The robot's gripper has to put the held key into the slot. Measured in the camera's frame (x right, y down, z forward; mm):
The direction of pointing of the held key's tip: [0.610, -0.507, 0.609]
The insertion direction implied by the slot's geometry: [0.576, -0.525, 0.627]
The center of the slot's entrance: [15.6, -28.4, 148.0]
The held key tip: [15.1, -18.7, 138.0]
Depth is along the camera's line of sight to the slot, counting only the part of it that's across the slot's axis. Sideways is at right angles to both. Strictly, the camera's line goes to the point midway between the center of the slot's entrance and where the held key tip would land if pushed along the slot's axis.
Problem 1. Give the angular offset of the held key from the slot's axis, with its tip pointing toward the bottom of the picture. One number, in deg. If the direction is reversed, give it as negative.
2
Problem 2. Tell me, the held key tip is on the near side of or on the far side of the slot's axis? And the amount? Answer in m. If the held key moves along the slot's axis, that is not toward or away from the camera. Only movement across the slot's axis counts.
0.0040 m to the near side
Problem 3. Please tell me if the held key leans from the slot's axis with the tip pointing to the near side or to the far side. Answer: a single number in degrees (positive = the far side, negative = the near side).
-1
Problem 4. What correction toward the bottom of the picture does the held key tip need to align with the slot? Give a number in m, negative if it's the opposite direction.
-0.0065
